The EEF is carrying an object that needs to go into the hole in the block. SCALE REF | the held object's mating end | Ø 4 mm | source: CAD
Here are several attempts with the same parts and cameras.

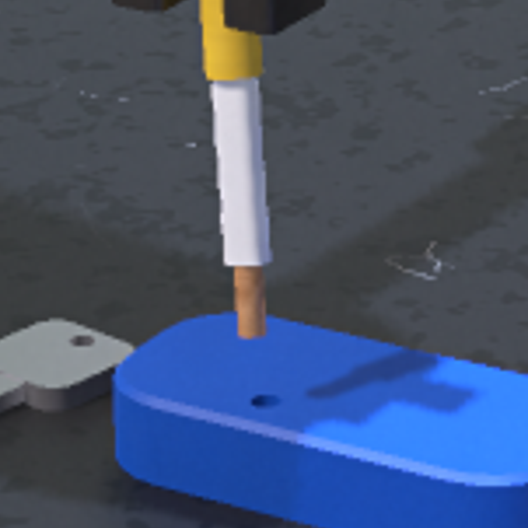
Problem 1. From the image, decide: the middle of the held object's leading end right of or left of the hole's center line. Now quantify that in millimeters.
1.6 mm left

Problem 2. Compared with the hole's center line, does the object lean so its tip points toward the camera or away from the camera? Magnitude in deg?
12 degrees toward

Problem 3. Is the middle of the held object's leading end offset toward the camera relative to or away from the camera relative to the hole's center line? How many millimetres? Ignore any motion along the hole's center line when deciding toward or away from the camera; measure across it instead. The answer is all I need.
2.4 mm toward

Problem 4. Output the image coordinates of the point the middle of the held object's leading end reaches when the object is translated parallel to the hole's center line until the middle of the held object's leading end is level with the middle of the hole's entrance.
(254, 408)

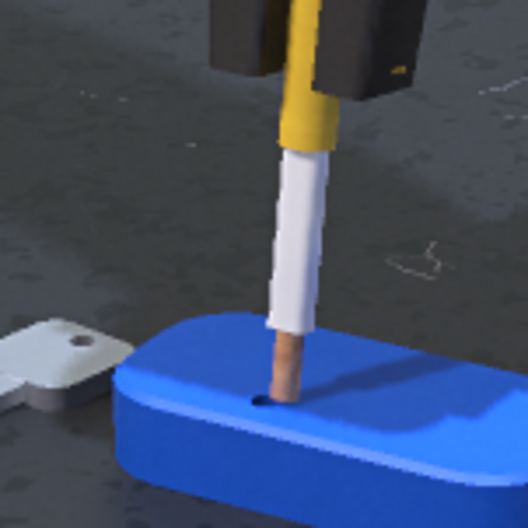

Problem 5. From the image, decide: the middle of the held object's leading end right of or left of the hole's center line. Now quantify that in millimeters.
2.7 mm right

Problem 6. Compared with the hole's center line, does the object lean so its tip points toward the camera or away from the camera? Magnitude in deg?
8 degrees toward

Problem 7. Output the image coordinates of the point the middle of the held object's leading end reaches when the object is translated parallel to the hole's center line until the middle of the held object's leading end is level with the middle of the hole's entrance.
(284, 400)

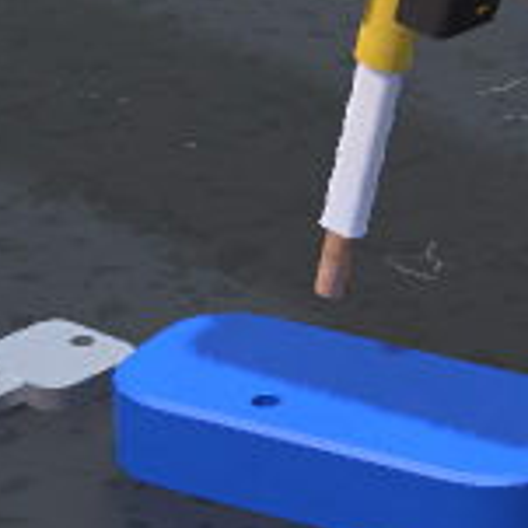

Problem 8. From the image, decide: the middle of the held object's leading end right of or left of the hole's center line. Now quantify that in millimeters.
9.1 mm right

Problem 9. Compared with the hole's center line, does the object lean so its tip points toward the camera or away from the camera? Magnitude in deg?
2 degrees away

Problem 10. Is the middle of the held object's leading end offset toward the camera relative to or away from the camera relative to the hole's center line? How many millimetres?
12.9 mm away

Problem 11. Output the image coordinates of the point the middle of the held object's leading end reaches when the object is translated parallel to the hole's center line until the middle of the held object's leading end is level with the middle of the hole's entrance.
(329, 361)

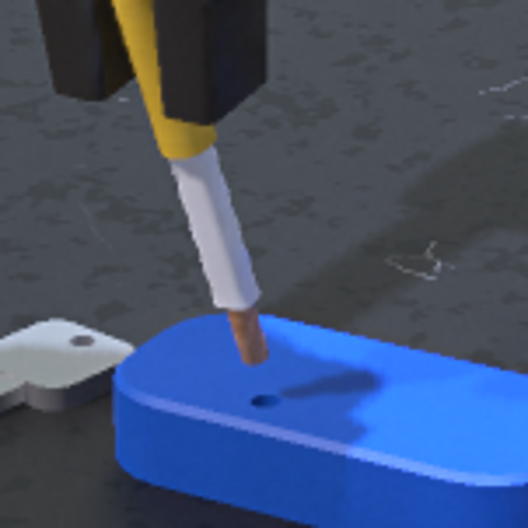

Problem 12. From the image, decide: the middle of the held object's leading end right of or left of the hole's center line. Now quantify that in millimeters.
1.3 mm left

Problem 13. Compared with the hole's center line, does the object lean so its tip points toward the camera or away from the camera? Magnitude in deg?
10 degrees away

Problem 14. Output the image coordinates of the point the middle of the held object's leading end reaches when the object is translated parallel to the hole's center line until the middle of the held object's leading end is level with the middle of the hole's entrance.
(256, 401)

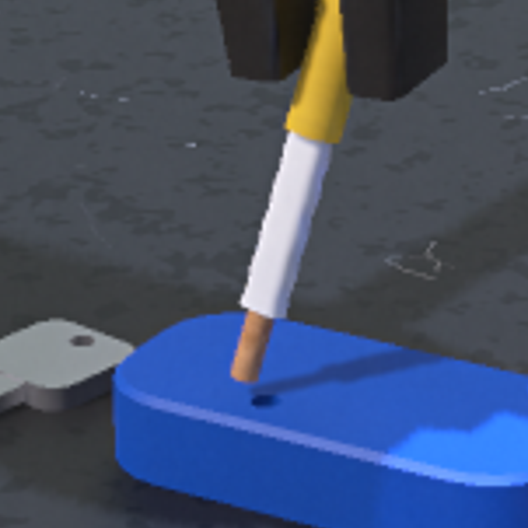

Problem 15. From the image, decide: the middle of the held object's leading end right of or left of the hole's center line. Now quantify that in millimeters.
3.1 mm left

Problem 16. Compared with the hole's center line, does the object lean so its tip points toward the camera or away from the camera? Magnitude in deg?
9 degrees toward

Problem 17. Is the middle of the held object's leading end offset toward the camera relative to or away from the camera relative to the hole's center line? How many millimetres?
2.1 mm away

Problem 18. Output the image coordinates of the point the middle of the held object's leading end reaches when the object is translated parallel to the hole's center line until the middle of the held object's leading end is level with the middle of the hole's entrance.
(243, 395)

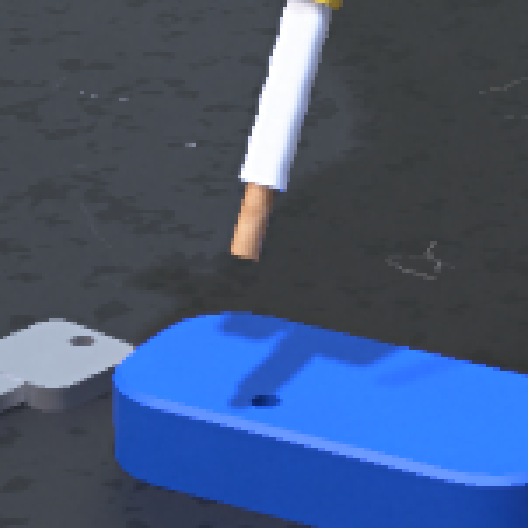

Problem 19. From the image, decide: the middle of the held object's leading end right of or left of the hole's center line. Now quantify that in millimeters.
2.7 mm left

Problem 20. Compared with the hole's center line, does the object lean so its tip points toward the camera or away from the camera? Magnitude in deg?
24 degrees toward

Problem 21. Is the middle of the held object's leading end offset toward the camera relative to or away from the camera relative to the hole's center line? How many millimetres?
3.9 mm toward

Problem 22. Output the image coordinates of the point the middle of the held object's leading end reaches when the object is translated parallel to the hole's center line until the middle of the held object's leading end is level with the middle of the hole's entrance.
(246, 413)

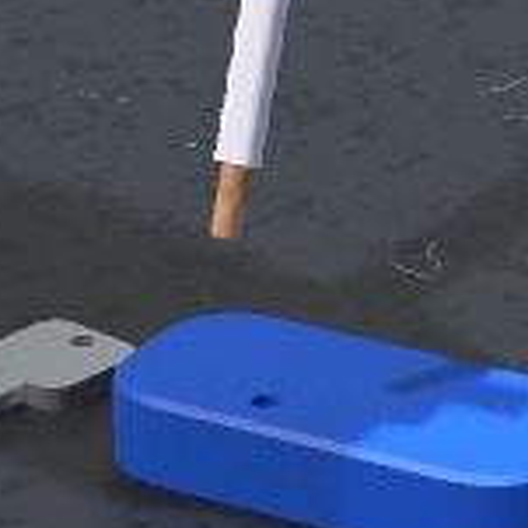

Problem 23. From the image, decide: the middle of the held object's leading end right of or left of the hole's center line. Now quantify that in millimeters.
5.2 mm left

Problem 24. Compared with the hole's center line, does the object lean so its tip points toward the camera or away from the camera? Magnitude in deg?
17 degrees toward

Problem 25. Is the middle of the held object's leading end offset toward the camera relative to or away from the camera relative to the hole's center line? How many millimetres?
8.1 mm toward

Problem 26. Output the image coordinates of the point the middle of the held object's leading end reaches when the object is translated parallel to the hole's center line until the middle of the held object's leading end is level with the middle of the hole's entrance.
(228, 426)

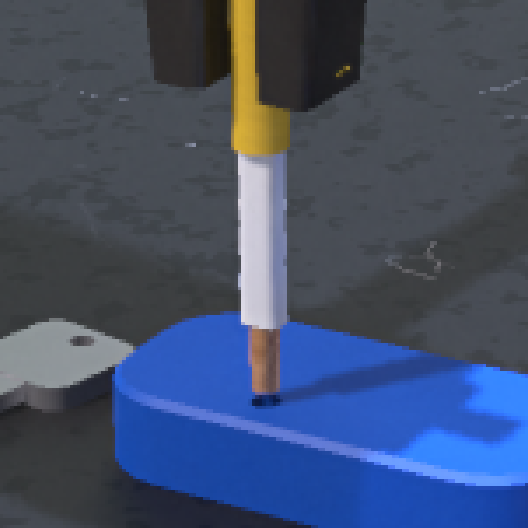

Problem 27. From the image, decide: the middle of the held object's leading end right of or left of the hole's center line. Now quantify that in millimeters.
0.0 mm

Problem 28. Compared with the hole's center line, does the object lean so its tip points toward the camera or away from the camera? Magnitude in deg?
0 degrees

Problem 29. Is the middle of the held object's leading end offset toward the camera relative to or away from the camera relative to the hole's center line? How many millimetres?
0.0 mm

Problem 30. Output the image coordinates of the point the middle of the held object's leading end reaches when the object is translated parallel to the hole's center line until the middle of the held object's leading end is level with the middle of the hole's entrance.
(265, 401)
